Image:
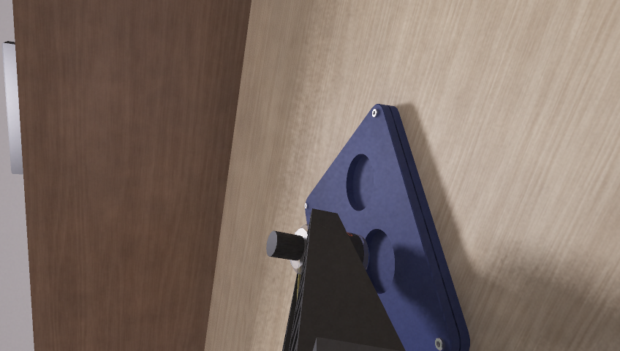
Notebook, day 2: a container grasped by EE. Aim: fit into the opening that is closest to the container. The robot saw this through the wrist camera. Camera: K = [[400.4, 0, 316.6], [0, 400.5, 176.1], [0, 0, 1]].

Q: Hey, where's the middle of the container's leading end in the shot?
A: (358, 258)
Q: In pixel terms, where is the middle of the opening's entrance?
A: (377, 260)
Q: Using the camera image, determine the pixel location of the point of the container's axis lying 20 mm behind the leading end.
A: (319, 251)
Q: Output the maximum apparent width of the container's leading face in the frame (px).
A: 38
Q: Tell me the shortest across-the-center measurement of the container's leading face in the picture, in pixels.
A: 21
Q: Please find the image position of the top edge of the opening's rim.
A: (375, 228)
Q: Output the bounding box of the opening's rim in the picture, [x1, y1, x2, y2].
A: [361, 228, 394, 293]
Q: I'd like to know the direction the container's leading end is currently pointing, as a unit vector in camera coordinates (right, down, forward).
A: [0.86, 0.23, 0.45]
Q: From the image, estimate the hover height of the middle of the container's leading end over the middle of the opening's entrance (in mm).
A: 9.6
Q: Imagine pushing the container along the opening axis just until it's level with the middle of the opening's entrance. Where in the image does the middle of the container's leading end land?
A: (377, 257)
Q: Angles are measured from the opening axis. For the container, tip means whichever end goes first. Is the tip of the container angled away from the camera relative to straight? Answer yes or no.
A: yes
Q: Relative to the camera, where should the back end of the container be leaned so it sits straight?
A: Away from the camera
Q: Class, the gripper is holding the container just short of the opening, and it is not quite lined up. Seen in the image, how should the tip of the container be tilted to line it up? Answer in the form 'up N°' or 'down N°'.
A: up 9°
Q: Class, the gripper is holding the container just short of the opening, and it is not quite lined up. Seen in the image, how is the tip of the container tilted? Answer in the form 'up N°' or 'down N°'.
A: down 9°
